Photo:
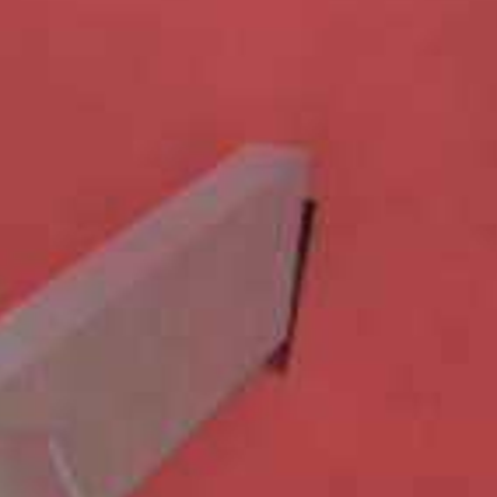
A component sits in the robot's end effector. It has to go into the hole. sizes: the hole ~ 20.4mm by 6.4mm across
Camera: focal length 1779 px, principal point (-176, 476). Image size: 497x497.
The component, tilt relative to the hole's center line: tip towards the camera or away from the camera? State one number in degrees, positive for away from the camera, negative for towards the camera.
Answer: -1.3
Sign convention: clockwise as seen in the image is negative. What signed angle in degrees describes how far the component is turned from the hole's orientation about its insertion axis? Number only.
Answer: 2.8
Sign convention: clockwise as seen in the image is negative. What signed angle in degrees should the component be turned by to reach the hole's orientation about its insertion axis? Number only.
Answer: -2.8
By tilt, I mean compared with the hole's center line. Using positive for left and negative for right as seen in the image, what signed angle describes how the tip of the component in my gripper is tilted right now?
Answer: -16.4°
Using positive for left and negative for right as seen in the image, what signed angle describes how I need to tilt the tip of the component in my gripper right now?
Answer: 16.4°
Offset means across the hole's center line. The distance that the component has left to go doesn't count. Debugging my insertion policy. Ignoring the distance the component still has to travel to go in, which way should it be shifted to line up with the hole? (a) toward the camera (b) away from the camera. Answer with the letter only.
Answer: b
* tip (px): (269, 240)
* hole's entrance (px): (271, 287)
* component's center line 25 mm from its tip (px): (179, 316)
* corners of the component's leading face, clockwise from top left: (251, 141), (309, 150), (287, 336), (232, 325)
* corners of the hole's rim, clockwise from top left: (255, 192), (317, 199), (285, 378), (226, 370)
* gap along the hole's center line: 4 mm
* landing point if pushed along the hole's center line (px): (271, 227)
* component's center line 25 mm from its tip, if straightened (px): (256, 324)
